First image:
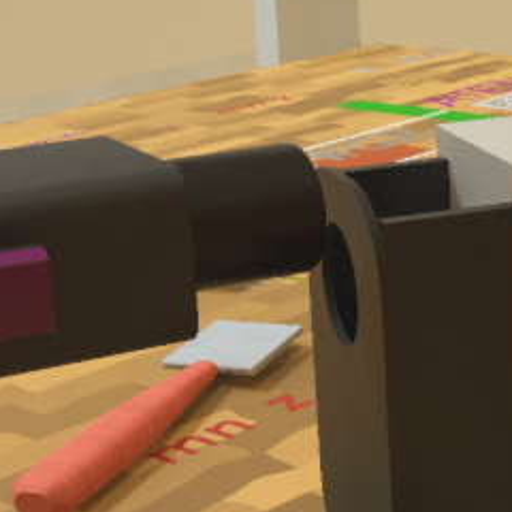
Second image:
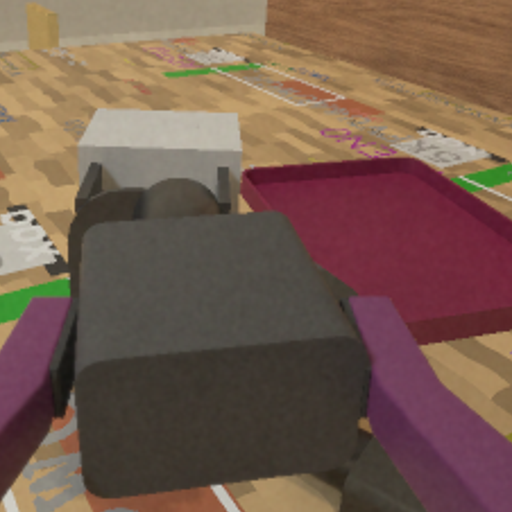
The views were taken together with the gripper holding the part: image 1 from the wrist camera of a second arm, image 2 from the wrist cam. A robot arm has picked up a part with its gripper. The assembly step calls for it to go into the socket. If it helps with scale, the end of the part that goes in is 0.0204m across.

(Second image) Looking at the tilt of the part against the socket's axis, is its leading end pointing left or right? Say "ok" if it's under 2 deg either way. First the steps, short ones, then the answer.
Leading end at [176, 215]
50 mm back along its center line: [209, 355]
If it were straight, that would be at [161, 356]
The difference has a component of 47.4 px right
At about 6.2 px/mm, that's 47.4 / 6.2 = 7.6 mm
Its tail end leans asin(7.6 / 50) = 9° that way, so its leading end points left
So: Left
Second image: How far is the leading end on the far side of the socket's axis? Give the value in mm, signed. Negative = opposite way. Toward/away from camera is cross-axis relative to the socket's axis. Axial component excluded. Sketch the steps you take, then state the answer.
The second image: leading end at [176, 215], socket at [145, 257]
The first image: leading end at [300, 206], socket at [339, 284]
Let g be the gap along the axis, d the offset away from the second image's camera, and s the offset to the right in the second image
s ≈ 5.8 mm
In the second image it looks -10.5 mm out along the axis: 0.51 g + 0.86 d - 0.03 s = -10.5
In the first image it looks 4.3 mm out along the axis: 0.97 g + 0.11 d - 0.23 s = 4.3
Solving: g = 7.7 mm, d = -16.6 mm
So: -16.6
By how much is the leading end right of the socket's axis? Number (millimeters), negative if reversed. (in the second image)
5.8
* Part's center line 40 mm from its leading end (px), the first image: [45, 248]
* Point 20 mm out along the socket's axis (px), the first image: [218, 301]
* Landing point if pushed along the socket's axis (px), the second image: [177, 201]
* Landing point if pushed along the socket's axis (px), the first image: [348, 200]
